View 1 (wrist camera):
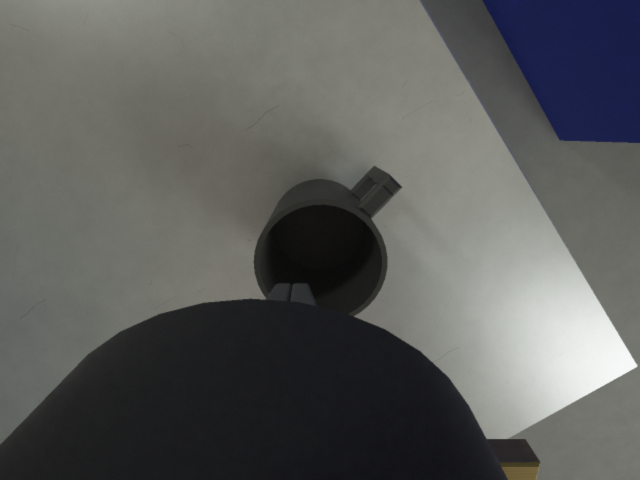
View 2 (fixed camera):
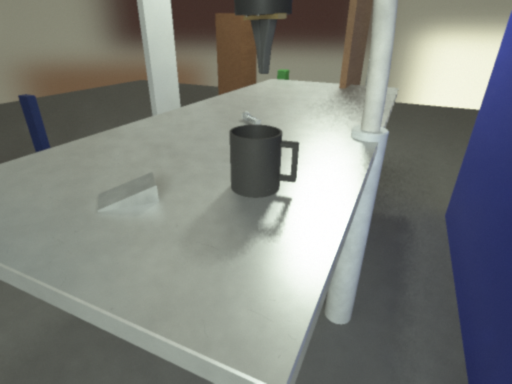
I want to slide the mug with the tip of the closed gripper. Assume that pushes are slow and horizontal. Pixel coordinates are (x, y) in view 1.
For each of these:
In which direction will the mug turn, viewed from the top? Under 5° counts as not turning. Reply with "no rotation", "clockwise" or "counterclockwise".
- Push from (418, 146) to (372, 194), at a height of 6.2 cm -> no rotation
